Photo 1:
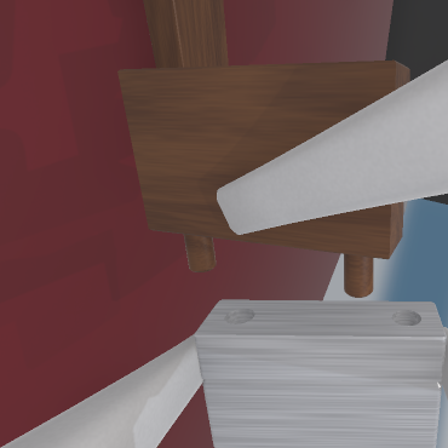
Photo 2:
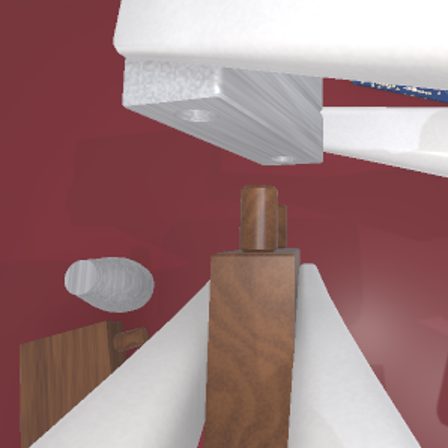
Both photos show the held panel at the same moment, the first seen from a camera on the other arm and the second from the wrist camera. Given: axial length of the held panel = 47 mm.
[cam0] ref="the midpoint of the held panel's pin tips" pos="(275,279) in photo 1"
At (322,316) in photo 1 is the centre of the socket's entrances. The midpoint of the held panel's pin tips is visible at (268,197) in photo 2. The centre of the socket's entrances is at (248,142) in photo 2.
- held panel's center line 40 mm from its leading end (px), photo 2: (265,386)
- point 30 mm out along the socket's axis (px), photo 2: (246,291)
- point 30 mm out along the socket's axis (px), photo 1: (318,202)
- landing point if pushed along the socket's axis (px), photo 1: (278,316)
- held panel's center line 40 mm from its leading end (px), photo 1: (261,105)
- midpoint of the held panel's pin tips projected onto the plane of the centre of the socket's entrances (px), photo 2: (269,151)
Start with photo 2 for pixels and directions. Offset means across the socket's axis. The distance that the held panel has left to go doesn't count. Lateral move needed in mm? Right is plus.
-4.5 mm
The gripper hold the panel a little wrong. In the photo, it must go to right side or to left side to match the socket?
Left side
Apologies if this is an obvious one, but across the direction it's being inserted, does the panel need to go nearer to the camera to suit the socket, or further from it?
nearer
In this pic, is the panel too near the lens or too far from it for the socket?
Too far
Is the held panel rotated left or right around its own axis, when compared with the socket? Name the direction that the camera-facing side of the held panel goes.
right
